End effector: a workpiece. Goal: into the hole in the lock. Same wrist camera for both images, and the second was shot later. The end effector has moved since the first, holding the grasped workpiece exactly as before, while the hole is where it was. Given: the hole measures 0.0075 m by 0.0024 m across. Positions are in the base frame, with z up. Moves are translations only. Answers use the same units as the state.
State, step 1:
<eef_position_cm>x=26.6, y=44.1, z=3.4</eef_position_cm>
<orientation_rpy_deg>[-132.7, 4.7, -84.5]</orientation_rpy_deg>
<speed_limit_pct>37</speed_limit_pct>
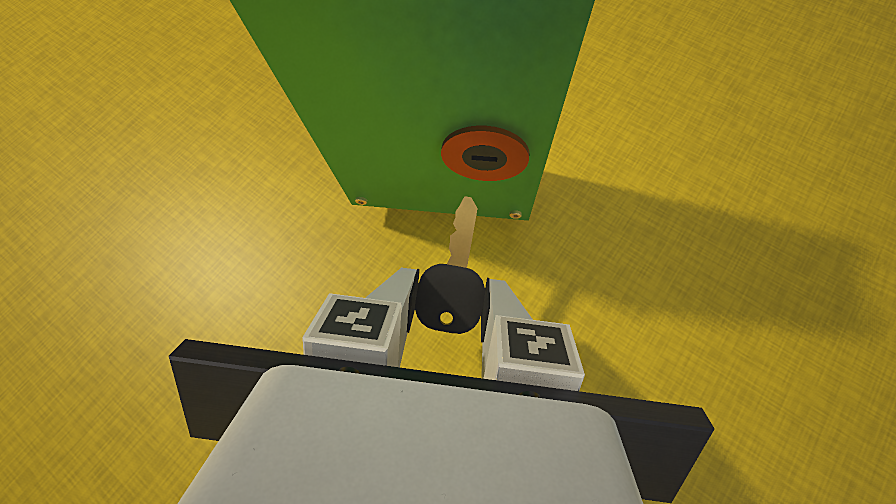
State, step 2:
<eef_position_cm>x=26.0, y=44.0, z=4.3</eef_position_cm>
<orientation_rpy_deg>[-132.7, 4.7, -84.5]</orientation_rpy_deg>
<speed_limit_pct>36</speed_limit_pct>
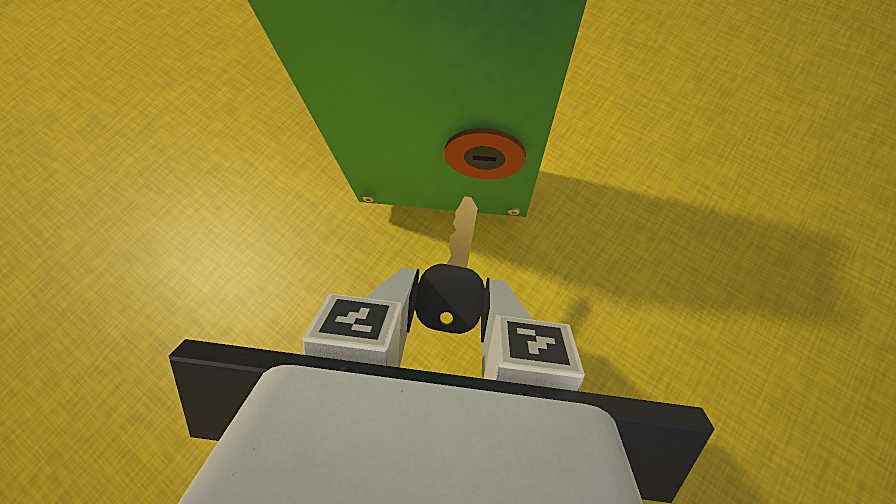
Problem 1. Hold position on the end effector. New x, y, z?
x=26.0, y=44.0, z=4.3

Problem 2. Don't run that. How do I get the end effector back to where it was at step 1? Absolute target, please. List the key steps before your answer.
Now at x=26.0, y=44.0, z=4.3
Move by x=0.6, y=0.1, z=-0.9
x: 26.0 + 0.6 = 26.6
y: 44.0 + 0.1 = 44.1
z: 4.3 - 0.9 = 3.4
Answer: x=26.6, y=44.1, z=3.4
